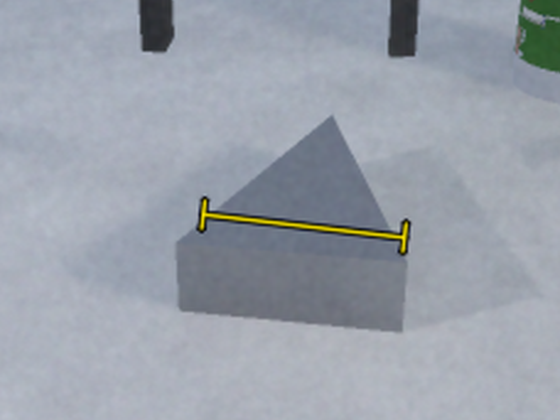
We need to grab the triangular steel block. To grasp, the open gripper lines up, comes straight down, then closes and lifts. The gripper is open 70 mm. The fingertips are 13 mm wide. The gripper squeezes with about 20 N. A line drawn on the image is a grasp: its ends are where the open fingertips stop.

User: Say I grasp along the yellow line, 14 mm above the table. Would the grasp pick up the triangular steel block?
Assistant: Yes
